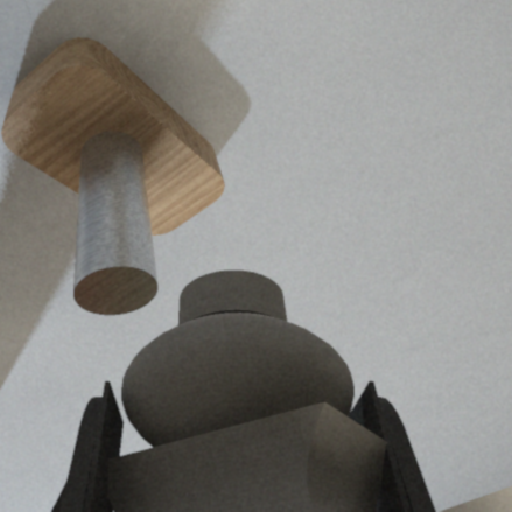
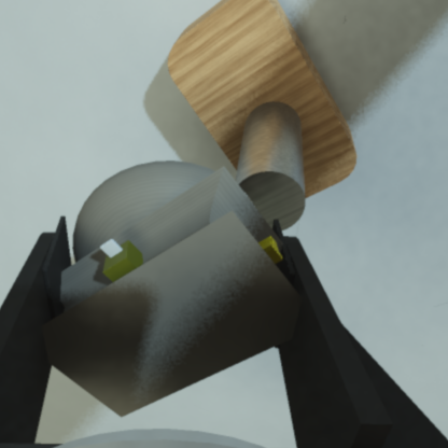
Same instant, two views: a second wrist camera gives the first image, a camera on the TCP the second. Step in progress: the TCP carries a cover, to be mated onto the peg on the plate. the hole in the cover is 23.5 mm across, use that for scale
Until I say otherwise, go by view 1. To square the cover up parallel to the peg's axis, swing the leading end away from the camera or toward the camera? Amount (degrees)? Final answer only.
away, 1 degree
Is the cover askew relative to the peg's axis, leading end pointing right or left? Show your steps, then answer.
Leading end at (231, 299)
30 mm back along its center line: (238, 425)
If it were straight, that would be at (263, 422)
The difference has a component of 25.1 px left
At about 4.62 px/mm, that's 25.1 / 4.62 = 5.4 mm
Its tail end leans asin(5.4 / 30) = 10° that way, so its leading end points right
=> right
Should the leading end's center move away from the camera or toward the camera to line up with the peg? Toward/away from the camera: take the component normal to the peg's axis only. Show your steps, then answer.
View 1: leading end at (231, 299), peg at (116, 292)
View 2: leading end at (169, 204), peg at (268, 203)
Let g be the gap along the axis, d the offset away from view 1's camera, and s the offset to the right in view 1
s ≈ 30.0 mm
In view 1 it looks 4.6 mm out along the axis: 0.83 g + 0.55 d - 0.08 s = 4.6
In view 2 it looks 1.4 mm out along the axis: 0.52 g - 0.86 d - 0.04 s = 1.4
Solving: g = 7.5 mm, d = 1.5 mm
=> toward
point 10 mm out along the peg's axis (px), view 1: (117, 326)
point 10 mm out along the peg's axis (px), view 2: (266, 221)
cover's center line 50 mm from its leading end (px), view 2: (167, 318)
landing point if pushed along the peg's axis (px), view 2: (173, 192)
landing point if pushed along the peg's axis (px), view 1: (225, 275)
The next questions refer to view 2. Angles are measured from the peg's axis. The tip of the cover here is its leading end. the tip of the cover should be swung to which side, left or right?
right
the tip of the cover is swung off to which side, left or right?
left
